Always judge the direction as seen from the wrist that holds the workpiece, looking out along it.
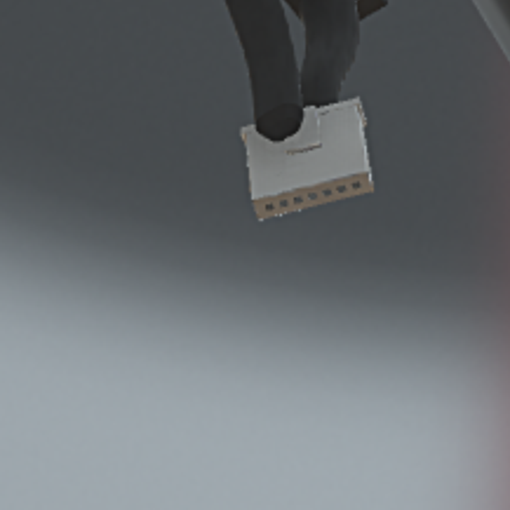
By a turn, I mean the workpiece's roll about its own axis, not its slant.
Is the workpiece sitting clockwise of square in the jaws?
No
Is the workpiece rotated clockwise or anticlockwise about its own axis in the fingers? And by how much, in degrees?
19 degrees anticlockwise
